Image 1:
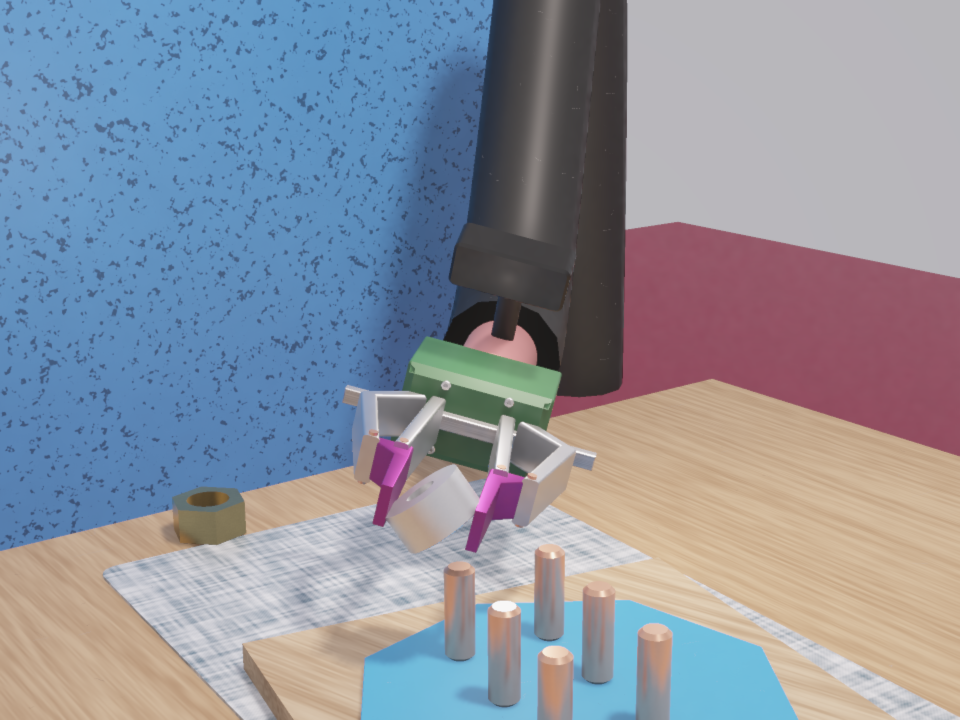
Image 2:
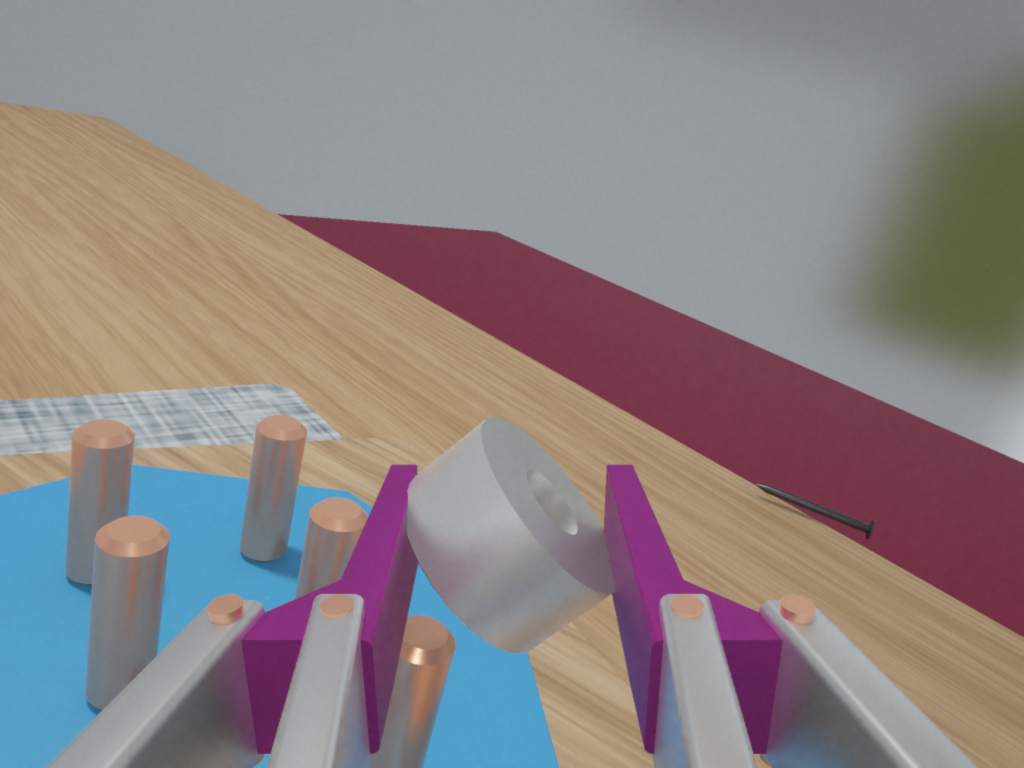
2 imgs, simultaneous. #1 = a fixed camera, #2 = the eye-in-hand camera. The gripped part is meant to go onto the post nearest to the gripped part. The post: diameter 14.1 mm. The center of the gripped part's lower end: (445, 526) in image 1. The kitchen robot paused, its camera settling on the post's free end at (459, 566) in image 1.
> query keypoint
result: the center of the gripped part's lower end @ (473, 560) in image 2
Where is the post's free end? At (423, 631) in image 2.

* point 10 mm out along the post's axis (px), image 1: (459, 545)
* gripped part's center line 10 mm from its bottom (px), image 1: (432, 508)
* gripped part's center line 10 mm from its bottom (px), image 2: (512, 531)
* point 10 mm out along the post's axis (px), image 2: (433, 590)
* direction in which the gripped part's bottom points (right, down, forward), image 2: [-0.75, 0.61, 0.25]
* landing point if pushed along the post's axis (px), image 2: (452, 638)
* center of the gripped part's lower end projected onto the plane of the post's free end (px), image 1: (446, 565)

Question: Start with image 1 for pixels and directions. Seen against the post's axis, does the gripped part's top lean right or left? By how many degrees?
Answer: 34° left

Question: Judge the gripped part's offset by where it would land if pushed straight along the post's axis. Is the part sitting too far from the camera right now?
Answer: Yes

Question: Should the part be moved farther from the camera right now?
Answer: No

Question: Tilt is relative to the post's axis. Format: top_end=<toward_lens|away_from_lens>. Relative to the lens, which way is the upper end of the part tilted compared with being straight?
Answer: top_end=away_from_lens

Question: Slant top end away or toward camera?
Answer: toward
